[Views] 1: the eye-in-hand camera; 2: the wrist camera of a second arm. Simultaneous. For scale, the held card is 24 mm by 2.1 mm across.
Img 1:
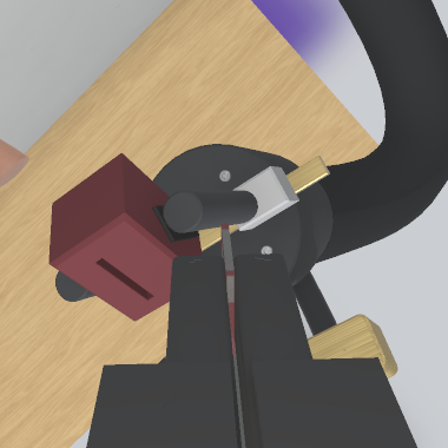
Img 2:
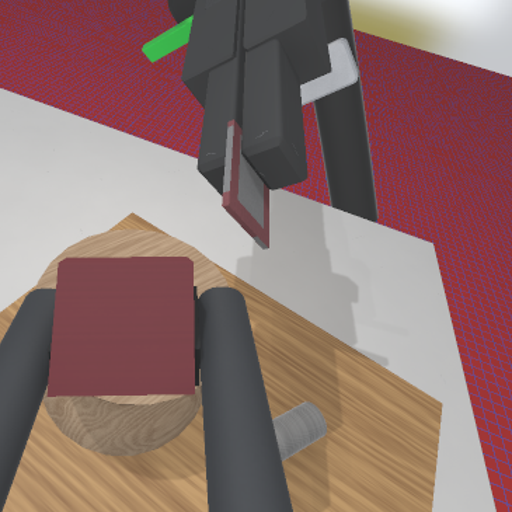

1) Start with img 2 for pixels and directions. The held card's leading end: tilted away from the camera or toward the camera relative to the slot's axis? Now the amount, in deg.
Toward, 19°
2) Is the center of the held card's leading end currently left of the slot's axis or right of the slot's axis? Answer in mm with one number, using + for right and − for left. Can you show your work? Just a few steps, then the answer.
Leading end at [247, 229], slot at [126, 267]
Gap along the axis ≈ 9.5 mm
Pushed straight in, it lands at [249, 263]
Its miss has a component of 122.7 px right
Scale that way ≈ 3.66 px/mm
Offset = 122.7 / 3.66 = 33.5 mm
Final answer: 33.5
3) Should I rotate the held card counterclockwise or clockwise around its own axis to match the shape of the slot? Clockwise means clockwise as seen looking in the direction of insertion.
Counterclockwise
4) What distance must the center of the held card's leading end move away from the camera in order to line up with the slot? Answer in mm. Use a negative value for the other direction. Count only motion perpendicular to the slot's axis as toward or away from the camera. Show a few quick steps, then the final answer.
Img 2: leading end at [247, 229], slot at [126, 267]
Img 1: leading end at [224, 260], slot at [126, 280]
Let g be the gap along the axis, d the offset away from img 2's camera, and s the offset to the right in img 2
s ≈ 33.5 mm
In img 2 it looks 10.8 mm out along the axis: 0.99 g - 0.13 d + 0.02 s = 10.8
In img 1 it looks 29.1 mm across the axis (right is positive): -0.63 d + 0.78 s = 29.1
Solving: g = 9.6 mm, d = -4.7 mm
Final answer: 4.7
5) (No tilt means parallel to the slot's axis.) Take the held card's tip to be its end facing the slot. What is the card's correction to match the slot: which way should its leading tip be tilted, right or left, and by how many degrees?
Right, 7 degrees
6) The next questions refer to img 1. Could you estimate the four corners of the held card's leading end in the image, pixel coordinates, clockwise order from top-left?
[221, 222], [228, 222], [228, 295], [221, 295]
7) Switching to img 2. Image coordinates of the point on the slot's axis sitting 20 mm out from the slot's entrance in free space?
[128, 198]
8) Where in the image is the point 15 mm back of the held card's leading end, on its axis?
[248, 186]
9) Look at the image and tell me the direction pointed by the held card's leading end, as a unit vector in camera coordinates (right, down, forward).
[-0.11, 0.81, -0.58]
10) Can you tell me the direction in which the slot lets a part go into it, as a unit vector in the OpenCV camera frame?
[0.01, 0.96, -0.28]
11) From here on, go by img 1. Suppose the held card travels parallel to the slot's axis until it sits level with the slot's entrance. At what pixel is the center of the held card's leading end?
[220, 238]
